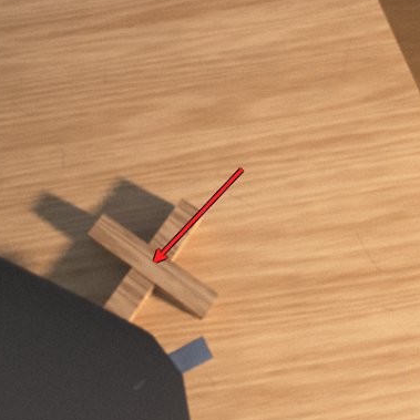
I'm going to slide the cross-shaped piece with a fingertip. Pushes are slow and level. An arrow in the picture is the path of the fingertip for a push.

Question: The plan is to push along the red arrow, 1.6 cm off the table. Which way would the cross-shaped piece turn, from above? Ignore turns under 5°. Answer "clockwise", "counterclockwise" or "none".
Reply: none
